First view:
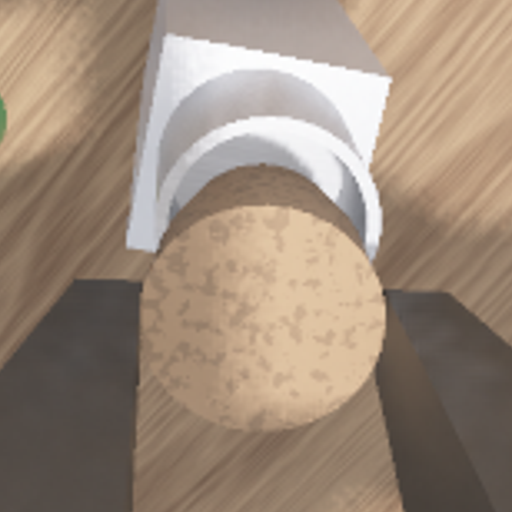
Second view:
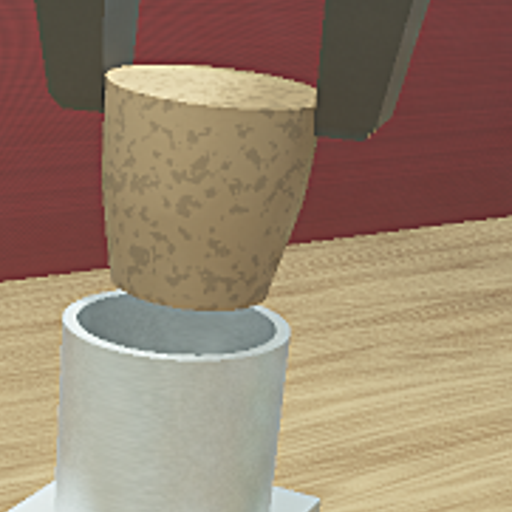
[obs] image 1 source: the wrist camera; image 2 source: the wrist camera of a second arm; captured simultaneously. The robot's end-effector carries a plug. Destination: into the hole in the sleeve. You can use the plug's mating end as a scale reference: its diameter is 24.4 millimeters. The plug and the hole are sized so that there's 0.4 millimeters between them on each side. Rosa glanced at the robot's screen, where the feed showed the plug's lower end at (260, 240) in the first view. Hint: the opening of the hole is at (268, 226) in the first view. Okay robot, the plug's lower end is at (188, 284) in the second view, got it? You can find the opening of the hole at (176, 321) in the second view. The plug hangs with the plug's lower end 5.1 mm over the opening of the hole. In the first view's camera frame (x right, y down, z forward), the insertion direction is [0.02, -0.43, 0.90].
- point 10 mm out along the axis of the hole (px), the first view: (273, 256)
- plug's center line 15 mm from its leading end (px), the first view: (261, 287)
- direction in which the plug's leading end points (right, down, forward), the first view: [0.07, -0.42, 0.90]
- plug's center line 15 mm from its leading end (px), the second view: (204, 165)
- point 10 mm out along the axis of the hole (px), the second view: (182, 244)
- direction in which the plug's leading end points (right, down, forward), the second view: [-0.08, 0.90, 0.42]
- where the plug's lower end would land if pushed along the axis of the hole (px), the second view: (185, 323)
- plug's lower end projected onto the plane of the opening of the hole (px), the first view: (258, 225)

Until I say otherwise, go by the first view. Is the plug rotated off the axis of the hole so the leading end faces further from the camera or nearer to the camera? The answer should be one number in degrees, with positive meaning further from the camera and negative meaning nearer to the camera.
1

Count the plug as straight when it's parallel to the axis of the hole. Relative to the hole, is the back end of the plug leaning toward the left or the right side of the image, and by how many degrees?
Toward the left side, 3 degrees

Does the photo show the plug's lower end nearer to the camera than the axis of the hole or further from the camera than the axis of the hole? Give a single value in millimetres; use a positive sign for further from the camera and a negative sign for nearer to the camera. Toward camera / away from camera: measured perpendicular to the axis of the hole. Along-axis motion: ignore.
-0.4

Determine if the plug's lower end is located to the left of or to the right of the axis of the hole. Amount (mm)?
left, 1.2 mm

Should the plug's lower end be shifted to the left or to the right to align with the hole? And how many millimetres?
right, 1.2 mm
